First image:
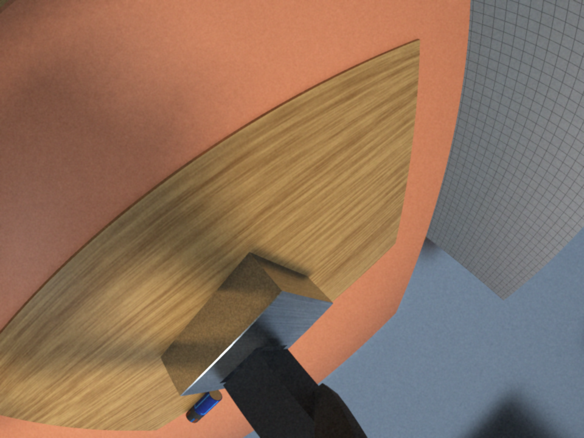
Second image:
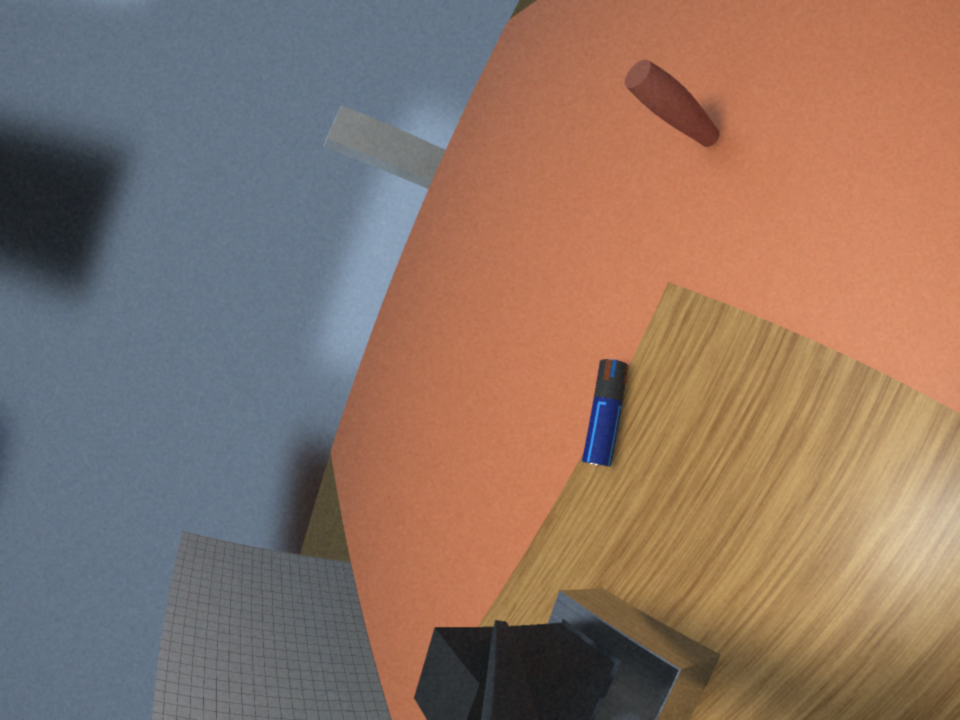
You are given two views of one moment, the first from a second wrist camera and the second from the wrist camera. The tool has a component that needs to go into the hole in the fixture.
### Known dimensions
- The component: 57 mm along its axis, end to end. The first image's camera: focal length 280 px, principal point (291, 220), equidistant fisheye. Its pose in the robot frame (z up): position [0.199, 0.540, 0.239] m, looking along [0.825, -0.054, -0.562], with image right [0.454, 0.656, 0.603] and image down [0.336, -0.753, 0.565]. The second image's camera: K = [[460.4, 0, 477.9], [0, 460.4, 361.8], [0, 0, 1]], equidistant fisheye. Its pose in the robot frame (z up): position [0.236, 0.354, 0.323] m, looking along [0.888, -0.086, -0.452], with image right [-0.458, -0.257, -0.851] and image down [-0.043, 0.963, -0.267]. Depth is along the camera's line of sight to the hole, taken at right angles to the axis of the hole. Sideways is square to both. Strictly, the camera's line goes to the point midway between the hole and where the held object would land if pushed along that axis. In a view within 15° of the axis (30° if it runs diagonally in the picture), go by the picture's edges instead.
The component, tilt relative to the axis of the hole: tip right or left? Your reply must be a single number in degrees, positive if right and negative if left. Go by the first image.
0
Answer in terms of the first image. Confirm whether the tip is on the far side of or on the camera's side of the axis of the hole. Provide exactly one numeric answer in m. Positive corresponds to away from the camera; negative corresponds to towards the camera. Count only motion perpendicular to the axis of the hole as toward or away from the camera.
-0.0002
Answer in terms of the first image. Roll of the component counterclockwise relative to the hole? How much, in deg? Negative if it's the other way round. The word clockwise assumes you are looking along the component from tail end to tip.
0
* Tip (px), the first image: (256, 366)
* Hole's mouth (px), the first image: (254, 364)
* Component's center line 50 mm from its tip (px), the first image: (307, 430)
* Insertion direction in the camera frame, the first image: [-0.60, -0.57, 0.56]
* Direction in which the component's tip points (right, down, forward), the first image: [-0.60, -0.57, 0.56]
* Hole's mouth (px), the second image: (575, 675)
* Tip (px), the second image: (572, 676)
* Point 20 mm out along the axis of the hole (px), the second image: (536, 681)
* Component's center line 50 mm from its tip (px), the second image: (462, 690)
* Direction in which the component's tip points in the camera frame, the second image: [0.85, 0.27, 0.45]
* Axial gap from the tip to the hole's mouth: 0.0021 m
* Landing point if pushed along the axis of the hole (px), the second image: (576, 675)
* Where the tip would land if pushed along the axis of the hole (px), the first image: (254, 364)
